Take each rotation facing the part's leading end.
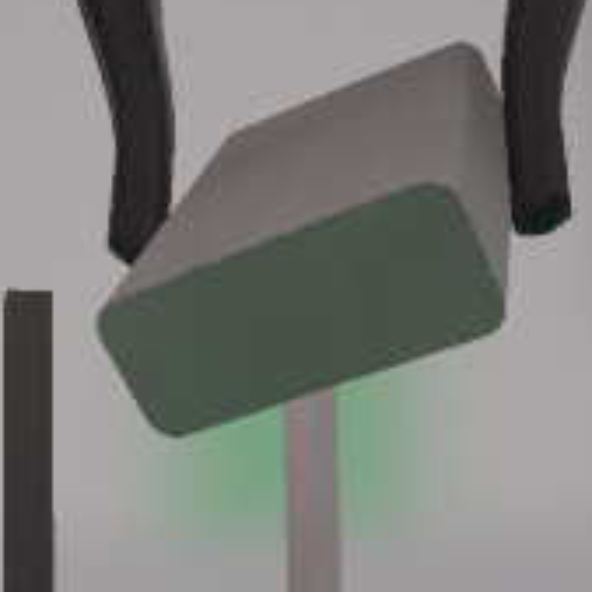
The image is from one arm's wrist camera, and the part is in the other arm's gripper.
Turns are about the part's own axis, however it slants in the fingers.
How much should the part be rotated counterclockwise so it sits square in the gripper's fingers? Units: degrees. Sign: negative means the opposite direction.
-16
